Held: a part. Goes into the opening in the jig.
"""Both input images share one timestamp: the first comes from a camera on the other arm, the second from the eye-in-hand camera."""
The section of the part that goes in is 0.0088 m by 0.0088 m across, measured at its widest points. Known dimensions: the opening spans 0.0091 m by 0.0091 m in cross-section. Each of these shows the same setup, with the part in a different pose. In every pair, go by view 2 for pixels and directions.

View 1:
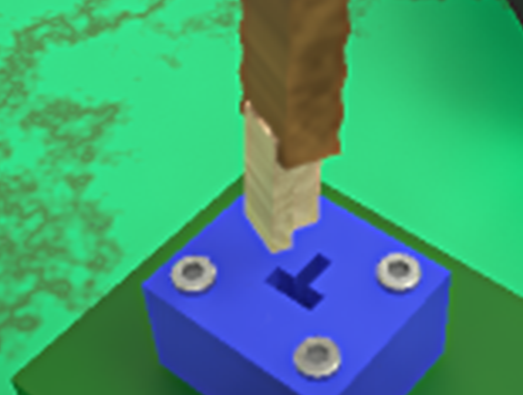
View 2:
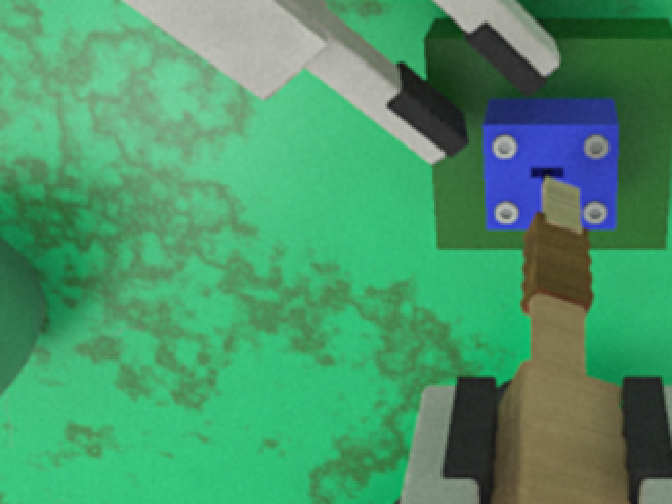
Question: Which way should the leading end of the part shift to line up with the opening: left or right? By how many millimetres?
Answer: Left, 2 mm
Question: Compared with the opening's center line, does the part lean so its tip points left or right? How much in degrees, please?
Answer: Left, 0.7°
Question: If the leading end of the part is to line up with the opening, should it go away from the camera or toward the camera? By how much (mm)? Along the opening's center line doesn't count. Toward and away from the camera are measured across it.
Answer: Away, 1 mm

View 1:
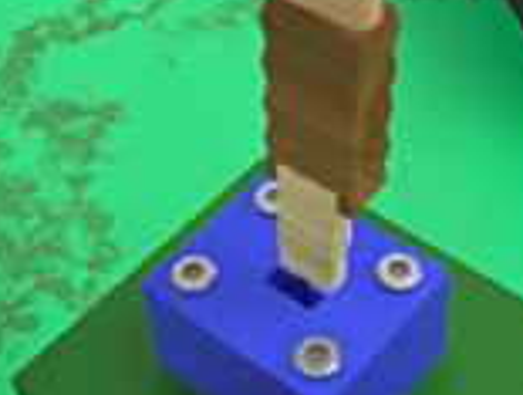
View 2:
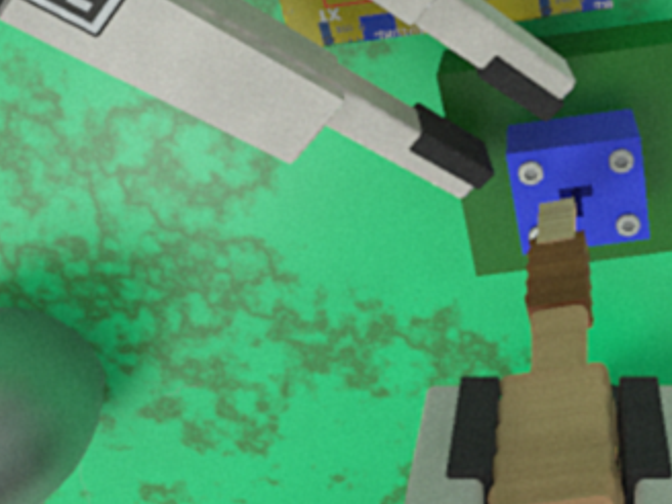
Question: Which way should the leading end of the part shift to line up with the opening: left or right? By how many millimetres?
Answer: Right, 5 mm
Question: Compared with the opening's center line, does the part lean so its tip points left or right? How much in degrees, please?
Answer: Right, 2.0°
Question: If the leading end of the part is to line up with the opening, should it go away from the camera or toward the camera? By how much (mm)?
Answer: Away, 1 mm
